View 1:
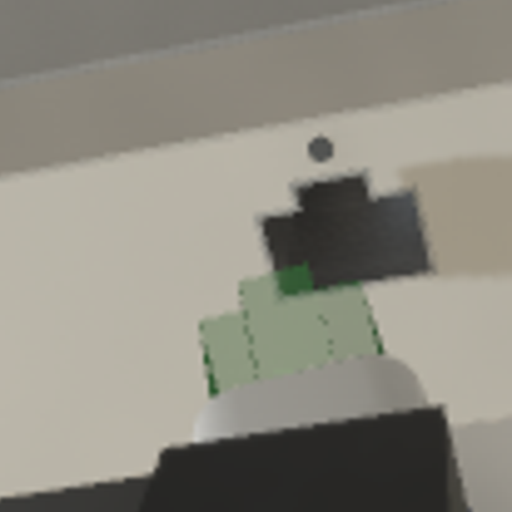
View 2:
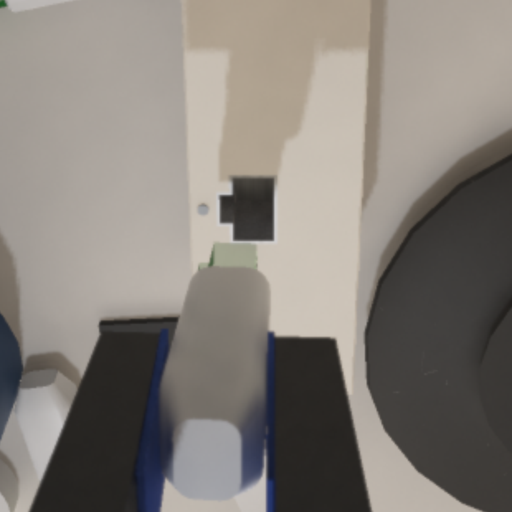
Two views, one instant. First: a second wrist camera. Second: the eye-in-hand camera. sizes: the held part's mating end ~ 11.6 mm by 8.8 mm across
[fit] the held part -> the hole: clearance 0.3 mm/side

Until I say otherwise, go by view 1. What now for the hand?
Tilt the held part's back end 10° to the left and 5° away from the viewer, pivoting on its tip. Shift the held part 3.1 mm to the right and 1.4 mm away from the viewer. Then push it straight in.
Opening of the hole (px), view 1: (346, 244)
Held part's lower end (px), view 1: (289, 339)
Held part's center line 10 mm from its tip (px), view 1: (306, 406)
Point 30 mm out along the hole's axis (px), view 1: (319, 456)
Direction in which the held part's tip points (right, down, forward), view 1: [-0.10, -0.35, 0.93]
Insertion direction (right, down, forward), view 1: [0.09, -0.41, 0.91]
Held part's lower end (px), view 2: (235, 278)
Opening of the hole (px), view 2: (253, 209)
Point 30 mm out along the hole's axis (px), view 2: (249, 308)
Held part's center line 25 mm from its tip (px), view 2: (224, 345)
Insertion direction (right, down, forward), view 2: [0.08, -0.41, 0.91]
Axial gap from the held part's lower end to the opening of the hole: 18.1 mm
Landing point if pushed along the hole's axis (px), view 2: (239, 222)
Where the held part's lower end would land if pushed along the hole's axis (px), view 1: (309, 223)
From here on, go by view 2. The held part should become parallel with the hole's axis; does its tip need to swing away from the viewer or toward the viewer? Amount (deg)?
11° toward
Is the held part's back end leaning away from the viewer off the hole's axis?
No
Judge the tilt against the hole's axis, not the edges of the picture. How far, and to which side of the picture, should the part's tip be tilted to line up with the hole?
2° to the left
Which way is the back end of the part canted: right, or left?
It's canted left.
